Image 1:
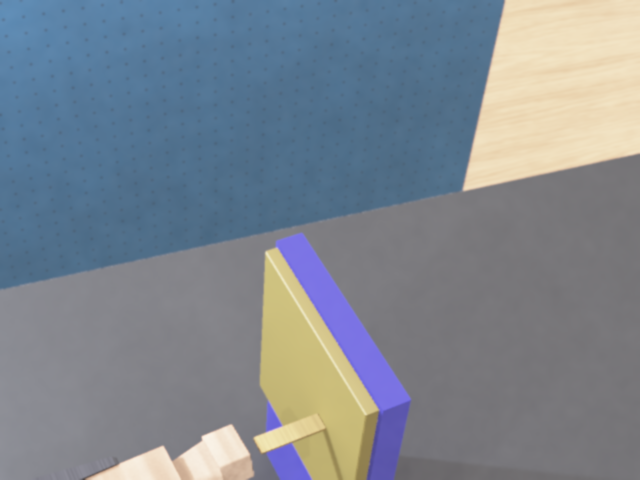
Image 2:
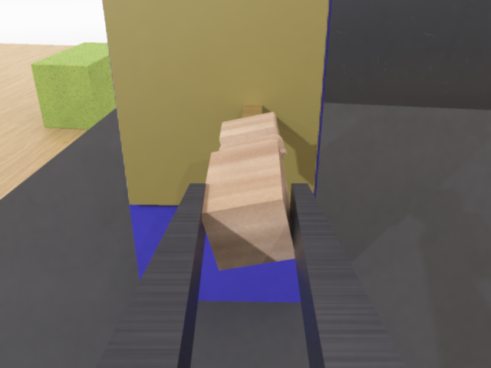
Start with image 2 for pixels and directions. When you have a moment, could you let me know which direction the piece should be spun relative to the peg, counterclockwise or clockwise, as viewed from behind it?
Clockwise
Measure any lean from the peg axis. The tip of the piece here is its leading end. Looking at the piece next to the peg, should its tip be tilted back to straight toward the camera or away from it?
Its tip should be tilted back away from the camera.
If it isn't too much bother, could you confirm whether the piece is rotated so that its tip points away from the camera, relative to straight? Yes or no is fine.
No
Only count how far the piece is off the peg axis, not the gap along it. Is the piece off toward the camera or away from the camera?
toward the camera
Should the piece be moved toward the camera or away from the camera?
away from the camera
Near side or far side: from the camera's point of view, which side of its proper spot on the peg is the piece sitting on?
Near side
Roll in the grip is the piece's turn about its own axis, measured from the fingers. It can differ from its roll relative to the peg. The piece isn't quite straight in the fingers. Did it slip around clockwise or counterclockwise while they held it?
It slipped around counterclockwise, 13 degrees.
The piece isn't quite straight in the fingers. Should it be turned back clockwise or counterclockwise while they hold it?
It should be turned back clockwise, 13 degrees.
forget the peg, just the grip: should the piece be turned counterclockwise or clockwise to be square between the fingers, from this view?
clockwise
